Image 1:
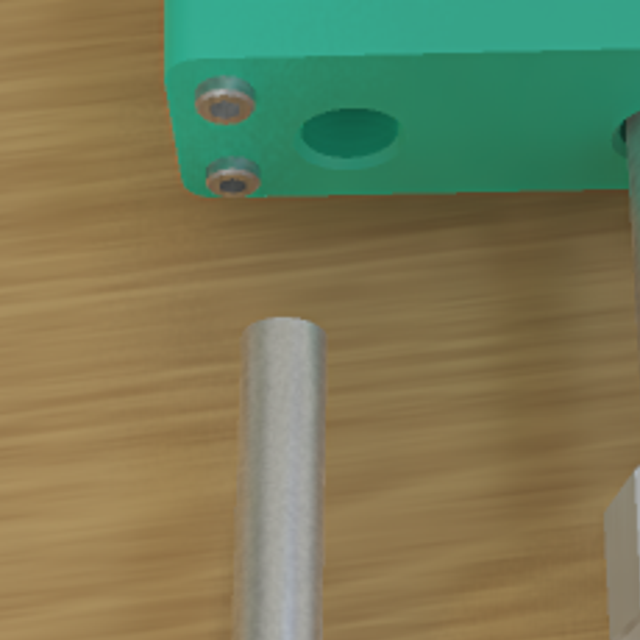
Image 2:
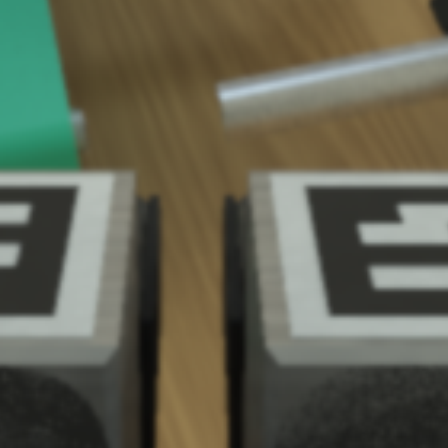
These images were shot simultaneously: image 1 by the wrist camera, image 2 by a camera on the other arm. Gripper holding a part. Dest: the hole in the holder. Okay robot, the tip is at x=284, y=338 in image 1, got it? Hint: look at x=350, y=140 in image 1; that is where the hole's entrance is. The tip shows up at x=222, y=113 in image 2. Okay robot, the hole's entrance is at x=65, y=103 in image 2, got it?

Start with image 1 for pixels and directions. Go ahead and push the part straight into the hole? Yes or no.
No. Tilt the part's back end 4° away from the viewer, pivoting on its tip. Shift the part 0.7 cm to the right. Then push it straight in.
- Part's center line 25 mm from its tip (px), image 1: x=278, y=582
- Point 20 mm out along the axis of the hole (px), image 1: x=354, y=329
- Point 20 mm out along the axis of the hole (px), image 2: x=205, y=77
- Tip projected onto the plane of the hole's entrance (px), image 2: x=73, y=141
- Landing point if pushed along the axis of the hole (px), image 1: x=281, y=141
